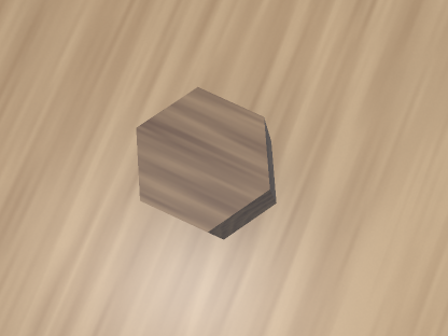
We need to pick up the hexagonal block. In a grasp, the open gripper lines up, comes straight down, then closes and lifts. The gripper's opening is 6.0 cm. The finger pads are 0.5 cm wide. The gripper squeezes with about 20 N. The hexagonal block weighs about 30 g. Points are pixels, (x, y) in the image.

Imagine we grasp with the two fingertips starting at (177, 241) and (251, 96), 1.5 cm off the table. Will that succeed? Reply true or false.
true
